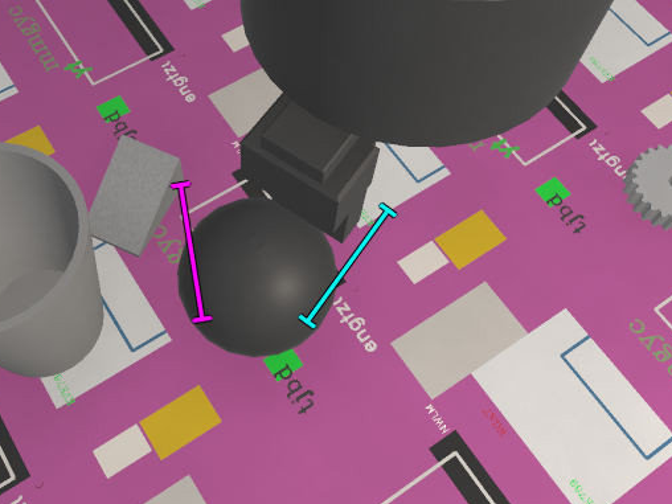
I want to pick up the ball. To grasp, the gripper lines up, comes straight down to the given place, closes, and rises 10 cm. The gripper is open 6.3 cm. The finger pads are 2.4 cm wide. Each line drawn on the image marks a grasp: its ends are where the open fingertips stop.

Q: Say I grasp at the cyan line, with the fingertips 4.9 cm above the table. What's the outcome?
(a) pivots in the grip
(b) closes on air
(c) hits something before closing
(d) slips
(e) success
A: c
